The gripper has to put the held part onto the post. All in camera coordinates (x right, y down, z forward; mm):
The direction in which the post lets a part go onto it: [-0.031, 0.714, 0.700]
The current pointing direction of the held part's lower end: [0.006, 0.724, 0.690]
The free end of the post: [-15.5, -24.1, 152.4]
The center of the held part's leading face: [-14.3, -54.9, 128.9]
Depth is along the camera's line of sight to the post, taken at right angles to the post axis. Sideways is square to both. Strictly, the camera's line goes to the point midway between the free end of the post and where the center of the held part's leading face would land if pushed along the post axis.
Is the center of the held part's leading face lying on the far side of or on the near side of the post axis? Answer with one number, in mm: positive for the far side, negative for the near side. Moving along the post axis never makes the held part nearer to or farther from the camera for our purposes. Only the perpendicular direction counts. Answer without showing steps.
4.7
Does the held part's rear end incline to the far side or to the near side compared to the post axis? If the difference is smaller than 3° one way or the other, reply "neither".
neither
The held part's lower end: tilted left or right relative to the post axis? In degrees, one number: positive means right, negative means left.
2.1
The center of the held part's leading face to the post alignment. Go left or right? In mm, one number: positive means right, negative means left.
-0.4
